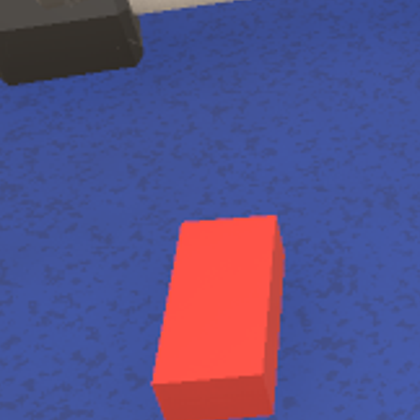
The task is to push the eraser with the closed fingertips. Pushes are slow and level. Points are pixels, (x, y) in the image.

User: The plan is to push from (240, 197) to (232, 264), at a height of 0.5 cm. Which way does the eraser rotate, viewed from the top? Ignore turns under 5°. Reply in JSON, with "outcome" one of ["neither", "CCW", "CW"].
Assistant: {"outcome": "neither"}
